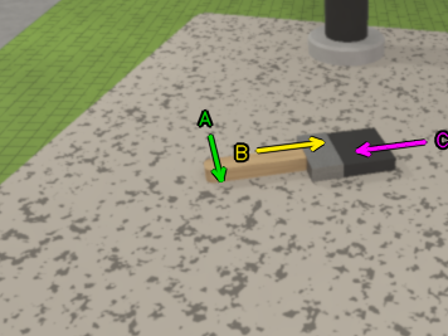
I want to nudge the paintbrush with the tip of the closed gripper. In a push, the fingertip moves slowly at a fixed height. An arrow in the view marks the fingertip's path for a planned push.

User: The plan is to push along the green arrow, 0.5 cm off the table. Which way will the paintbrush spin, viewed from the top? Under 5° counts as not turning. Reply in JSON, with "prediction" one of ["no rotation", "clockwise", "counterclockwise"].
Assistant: {"prediction": "counterclockwise"}
